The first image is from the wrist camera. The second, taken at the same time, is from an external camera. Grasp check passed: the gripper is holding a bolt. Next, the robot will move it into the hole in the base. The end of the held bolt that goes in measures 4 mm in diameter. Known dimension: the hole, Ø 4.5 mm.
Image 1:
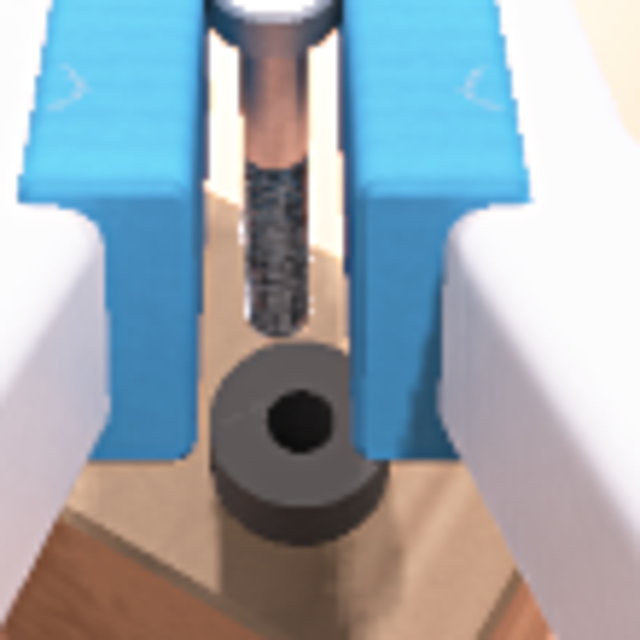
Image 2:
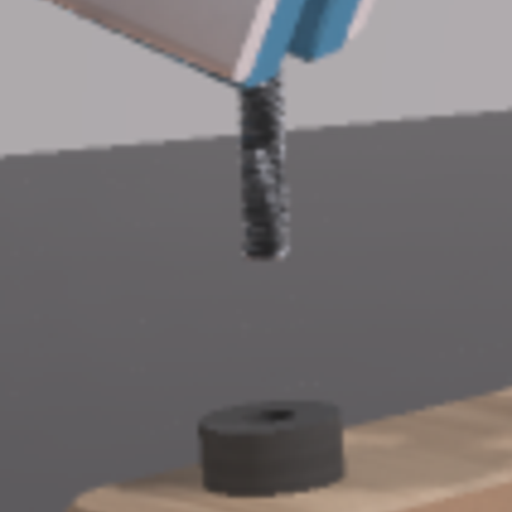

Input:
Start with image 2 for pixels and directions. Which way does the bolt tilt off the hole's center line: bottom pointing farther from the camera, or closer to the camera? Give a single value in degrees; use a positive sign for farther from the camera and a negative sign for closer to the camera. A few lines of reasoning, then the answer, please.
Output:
If it were straight, the bolt would be seen about 80° from end-on
It's seen about 79° from end-on
Its tail end leans 80 - 79 = 1° closer to the camera, so its bottom points farther from the camera
So: 1
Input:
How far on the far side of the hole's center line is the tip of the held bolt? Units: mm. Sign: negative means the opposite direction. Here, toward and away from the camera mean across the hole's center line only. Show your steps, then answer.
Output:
Image 2: bottom at [265, 257], hole at [269, 416]
Image 1: bottom at [277, 314], hole at [300, 421]
Let g be the gap along the axis, d the offset away from image 2's camera, and s the offset to the right in image 2
s ≈ 0.6 mm
In image 2 it looks 13.5 mm out along the axis: 0.98 g + 0.21 d = 13.5
In image 1 it looks -1.5 mm across the axis (right is positive): -0.91 d - 0.41 s = -1.5
Solving: g = 13.5 mm, d = 1.4 mm
So: 1.4
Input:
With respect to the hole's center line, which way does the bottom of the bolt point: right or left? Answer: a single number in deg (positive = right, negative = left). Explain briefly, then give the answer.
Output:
Bottom at [265, 257]
10 mm back along its center line: [262, 141]
If it were straight, that would be at [257, 141]
The difference has a component of 5.4 px right
At about 12.07 px/mm, that's 5.4 / 12.07 = 0.4 mm
Its tail end leans asin(0.4 / 10) = 2° that way, so its bottom points left
So: -2
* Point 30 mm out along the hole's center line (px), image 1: [304, 165]
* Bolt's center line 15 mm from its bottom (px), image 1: [275, 168]
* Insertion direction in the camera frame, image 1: [0.01, 0.66, 0.76]
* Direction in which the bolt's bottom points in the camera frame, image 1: [0.02, 0.69, 0.72]
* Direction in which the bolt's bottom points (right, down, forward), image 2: [-0.01, 0.98, 0.18]
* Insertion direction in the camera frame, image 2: [0.03, 0.98, 0.17]
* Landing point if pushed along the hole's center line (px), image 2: [277, 412]
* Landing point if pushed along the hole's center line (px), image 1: [277, 420]
